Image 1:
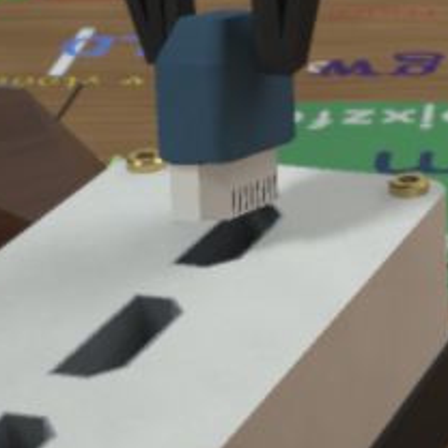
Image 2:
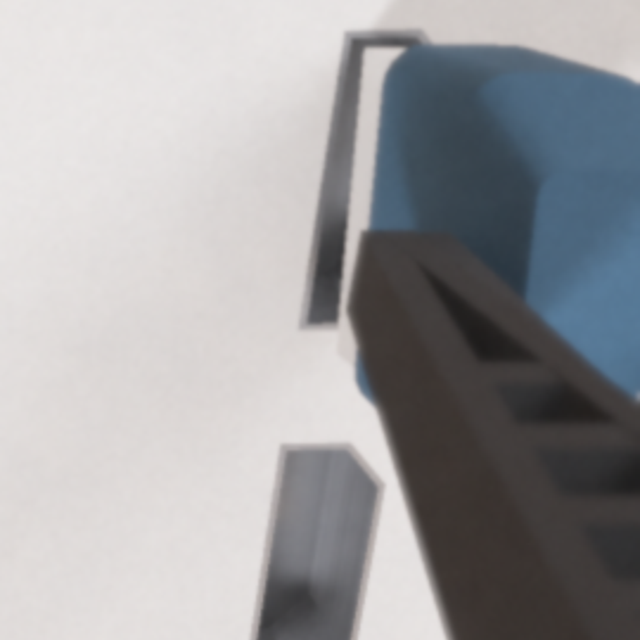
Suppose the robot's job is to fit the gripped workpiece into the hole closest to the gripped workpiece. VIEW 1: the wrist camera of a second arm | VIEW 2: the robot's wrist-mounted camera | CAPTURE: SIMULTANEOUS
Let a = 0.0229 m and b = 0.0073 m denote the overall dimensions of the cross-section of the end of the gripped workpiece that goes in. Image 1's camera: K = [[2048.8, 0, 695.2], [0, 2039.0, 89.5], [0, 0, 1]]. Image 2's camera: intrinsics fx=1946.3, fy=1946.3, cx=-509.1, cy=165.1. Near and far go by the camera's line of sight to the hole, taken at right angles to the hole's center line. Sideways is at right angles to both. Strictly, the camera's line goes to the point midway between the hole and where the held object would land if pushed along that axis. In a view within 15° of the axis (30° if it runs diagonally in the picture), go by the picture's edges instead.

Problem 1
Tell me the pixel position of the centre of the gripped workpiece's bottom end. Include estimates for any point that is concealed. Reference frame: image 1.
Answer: [232, 208]

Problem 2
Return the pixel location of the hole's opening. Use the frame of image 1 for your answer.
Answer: [234, 234]

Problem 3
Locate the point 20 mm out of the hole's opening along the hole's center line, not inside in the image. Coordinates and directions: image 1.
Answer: [225, 106]

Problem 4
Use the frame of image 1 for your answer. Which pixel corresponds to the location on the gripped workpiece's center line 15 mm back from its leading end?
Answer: [227, 107]

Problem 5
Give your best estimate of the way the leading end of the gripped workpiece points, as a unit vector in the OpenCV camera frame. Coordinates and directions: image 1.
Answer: [0.01, 0.99, 0.12]

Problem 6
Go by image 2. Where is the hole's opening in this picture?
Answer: [380, 184]

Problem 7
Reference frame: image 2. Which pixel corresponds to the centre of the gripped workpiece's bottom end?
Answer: [400, 203]

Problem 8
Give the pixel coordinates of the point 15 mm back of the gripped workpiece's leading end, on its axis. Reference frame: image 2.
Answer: [488, 251]

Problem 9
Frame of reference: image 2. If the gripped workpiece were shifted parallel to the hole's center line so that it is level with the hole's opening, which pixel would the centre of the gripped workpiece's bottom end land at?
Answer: [378, 182]

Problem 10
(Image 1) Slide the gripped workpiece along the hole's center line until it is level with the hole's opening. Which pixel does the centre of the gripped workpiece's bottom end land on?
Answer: [233, 233]

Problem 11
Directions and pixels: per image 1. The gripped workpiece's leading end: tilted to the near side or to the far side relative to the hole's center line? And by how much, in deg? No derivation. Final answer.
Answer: 12° to the near side

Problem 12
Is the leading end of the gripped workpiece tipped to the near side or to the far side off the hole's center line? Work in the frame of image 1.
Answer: Near side

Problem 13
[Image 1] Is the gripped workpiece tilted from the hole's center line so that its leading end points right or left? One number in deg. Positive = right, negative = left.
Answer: -1

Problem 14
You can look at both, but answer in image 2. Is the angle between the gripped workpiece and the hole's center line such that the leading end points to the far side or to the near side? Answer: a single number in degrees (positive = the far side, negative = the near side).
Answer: 11
